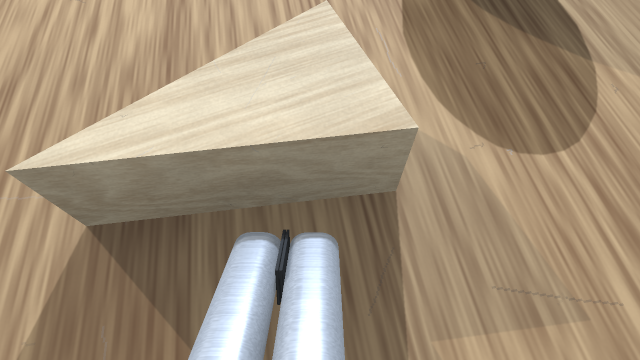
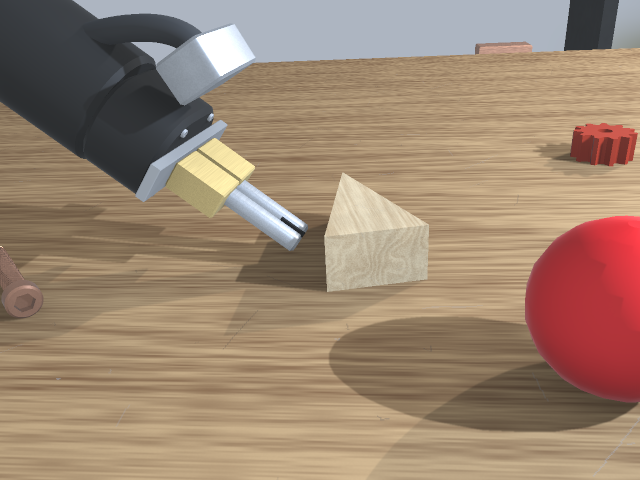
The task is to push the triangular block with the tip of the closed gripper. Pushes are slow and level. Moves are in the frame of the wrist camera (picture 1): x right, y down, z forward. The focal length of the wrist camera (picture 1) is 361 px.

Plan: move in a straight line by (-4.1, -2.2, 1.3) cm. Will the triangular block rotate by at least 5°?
Yes.

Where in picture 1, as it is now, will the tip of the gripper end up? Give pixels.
(153, 164)

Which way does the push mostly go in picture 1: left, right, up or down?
left

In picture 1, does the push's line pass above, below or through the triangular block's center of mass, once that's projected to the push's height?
Below it
